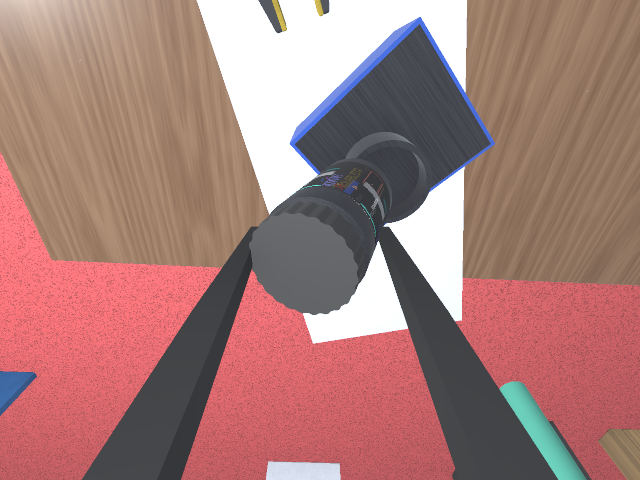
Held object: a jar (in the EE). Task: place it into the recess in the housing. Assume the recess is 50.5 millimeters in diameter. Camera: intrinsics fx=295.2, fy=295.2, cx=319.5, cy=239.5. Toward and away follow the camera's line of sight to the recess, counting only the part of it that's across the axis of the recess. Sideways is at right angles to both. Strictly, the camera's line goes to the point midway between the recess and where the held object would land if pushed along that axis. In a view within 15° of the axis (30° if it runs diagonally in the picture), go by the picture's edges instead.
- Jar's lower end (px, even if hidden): (354, 195)
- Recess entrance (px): (388, 184)
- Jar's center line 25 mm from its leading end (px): (343, 209)
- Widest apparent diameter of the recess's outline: 78 px
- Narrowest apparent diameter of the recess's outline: 69 px
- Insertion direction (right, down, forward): [0.00, -0.49, 0.87]
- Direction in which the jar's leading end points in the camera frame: [0.33, -0.44, 0.84]
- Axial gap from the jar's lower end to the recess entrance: 13.0 mm
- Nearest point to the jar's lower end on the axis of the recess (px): (392, 191)
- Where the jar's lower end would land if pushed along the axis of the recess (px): (352, 188)

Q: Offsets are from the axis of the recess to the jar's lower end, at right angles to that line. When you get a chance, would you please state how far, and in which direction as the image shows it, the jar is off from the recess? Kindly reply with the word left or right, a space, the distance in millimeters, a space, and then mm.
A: left 22.9 mm

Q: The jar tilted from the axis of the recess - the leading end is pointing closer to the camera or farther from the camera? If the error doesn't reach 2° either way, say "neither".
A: Farther

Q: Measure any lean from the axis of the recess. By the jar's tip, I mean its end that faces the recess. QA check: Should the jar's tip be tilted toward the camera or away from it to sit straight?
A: The tip should be tilted 11° toward the camera.

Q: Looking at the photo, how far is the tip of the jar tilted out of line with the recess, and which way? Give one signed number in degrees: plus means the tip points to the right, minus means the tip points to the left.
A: 16°

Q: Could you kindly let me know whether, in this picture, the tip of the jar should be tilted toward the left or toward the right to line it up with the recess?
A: The tip should be tilted toward the left.
